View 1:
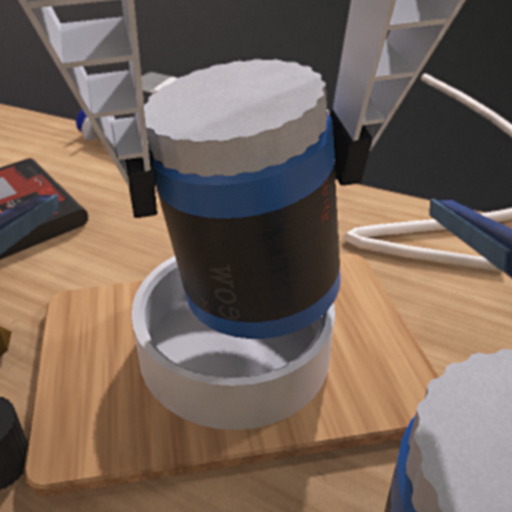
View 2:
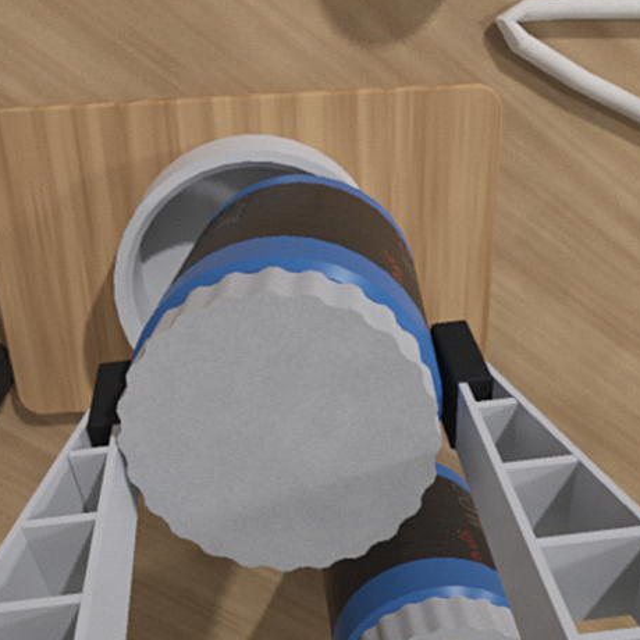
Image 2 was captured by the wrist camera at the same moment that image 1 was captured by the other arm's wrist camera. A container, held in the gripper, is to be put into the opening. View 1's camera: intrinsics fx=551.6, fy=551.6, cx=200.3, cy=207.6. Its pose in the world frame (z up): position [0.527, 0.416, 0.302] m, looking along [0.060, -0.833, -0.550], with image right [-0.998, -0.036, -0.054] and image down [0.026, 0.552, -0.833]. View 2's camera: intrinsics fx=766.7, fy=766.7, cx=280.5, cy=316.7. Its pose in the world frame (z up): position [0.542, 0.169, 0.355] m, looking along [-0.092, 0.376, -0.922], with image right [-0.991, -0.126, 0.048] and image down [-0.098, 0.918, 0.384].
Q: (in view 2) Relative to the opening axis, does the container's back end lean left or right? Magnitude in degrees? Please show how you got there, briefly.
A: Leading end at (302, 283)
50 mm back along its center line: (289, 360)
If it were straight, that would be at (318, 359)
The difference has a component of 28.9 px left
At about 4.41 px/mm, that's 28.9 / 4.41 = 6.6 mm
Its back end leans asin(6.6 / 50) = 8° that way, so its leading end points right
Answer: Left, 8 deg

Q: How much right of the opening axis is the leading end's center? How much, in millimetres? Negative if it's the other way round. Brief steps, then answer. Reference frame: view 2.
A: Leading end at (302, 283), opening at (256, 291)
Gap along the axis ≈ 5.6 mm
Pushed straight in, it lands at (301, 276)
Its miss has a component of 46.6 px right
Scale that way ≈ 3.4 px/mm
Offset = 46.6 / 3.4 = 13.7 mm
Answer: +13.7

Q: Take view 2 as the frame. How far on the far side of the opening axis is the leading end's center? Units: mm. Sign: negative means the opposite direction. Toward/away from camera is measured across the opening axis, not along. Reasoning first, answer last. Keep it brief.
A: View 2: leading end at (302, 283), opening at (256, 291)
View 1: leading end at (261, 282), opening at (231, 303)
Let g be the gap along the axis, d the offset away from view 2's camera, and s the offset to the right in view 2
s ≈ 13.7 mm
In view 2 it looks -1.6 mm out along the axis: 0.35 g + 0.93 d - 0.08 s = -1.6
In view 1 it looks 8.1 mm out along the axis: 0.73 g - 0.67 d + 0.16 s = 8.1
Solving: g = 5.6 mm, d = -2.7 mm
Answer: -2.7
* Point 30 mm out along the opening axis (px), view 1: (230, 245)
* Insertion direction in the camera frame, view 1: [0.05, 0.83, 0.55]
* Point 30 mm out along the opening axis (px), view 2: (258, 331)
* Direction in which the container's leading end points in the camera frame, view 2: [0.08, -0.39, 0.92]
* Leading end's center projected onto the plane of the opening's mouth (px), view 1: (261, 292)

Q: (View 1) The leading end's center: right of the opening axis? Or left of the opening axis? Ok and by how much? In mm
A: Right, 12.5 mm

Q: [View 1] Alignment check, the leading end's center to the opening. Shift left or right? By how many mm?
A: Left, 12.5 mm
